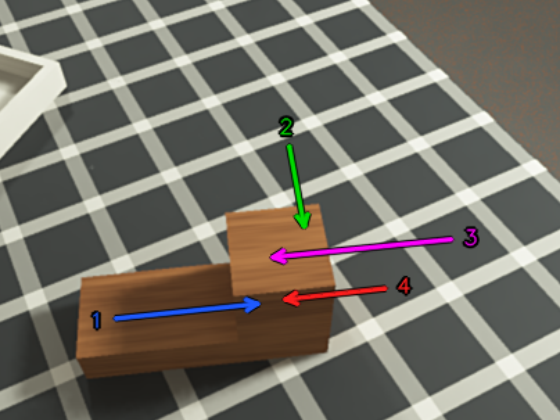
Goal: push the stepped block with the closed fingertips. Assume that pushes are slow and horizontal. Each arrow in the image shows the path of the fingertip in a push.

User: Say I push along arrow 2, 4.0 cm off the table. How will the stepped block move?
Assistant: It slides, and turns clockwise by about 15° (seen from above).

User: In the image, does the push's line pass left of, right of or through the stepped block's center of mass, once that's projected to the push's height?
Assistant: Right of it

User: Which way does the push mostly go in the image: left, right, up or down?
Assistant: down

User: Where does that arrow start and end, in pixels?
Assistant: From [289, 146] to [304, 226]
